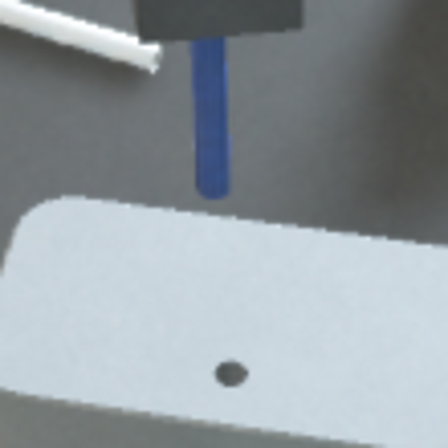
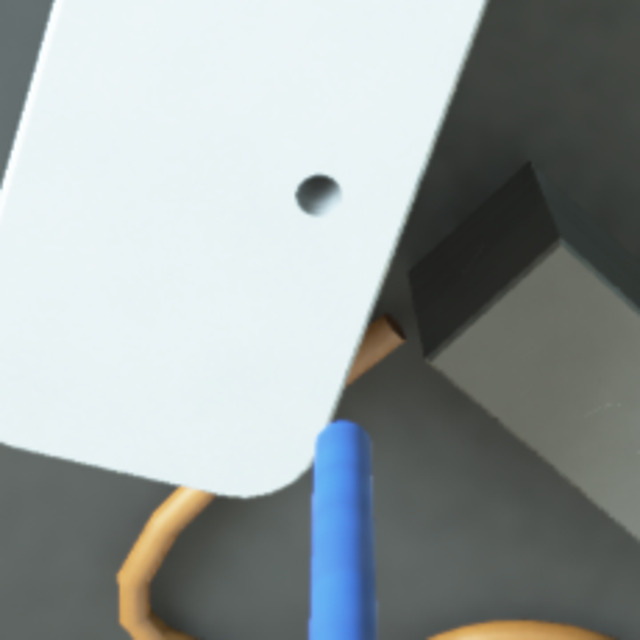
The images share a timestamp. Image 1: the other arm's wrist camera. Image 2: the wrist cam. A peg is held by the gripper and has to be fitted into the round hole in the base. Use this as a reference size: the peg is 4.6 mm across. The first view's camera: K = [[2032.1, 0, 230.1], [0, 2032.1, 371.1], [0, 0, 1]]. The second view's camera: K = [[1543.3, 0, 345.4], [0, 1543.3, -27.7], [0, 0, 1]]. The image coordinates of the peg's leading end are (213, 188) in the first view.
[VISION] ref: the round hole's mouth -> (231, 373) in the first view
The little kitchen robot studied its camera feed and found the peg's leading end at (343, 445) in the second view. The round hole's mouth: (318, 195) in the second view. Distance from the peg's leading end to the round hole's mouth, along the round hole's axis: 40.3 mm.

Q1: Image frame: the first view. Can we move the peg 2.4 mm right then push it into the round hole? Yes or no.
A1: No. Tilt the peg's tail end 3° closer to the camera, pivoting on its tip. Then make that move, and push it straight in.
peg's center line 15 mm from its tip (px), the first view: (210, 102)
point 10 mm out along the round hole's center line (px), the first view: (231, 330)
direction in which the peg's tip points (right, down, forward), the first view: [0.02, 0.67, 0.74]
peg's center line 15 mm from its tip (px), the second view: (343, 572)
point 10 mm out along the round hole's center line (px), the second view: (323, 240)
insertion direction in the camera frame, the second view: [-0.06, -0.32, 0.95]
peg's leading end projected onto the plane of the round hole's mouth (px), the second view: (320, 216)
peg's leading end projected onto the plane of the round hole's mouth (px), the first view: (214, 376)
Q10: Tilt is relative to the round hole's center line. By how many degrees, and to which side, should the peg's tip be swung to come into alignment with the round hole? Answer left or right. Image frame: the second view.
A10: 3 degrees, left
